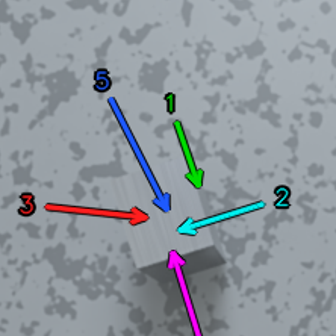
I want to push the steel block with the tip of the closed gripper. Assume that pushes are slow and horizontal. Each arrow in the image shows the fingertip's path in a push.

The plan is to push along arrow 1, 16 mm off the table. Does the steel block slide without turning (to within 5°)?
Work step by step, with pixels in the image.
The push goes from (177, 123) to (198, 184).
In the image, it goes mostly down.
The center of mass is at (173, 225).
The push's line passes right of the center of mass.
Pushing down, right of the center of mass, turns it clockwise.
Answer: No
